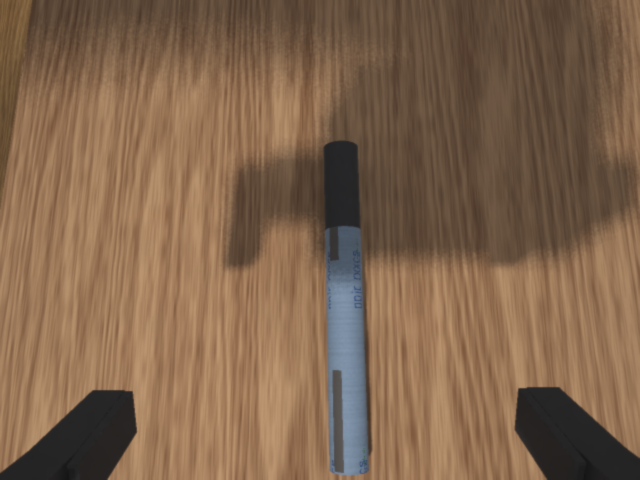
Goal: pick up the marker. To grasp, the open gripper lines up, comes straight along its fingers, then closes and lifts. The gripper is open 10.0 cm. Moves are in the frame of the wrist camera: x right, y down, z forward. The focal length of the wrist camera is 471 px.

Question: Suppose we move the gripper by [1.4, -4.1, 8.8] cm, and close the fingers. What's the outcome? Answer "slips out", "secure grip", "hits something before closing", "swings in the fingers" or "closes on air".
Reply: secure grip
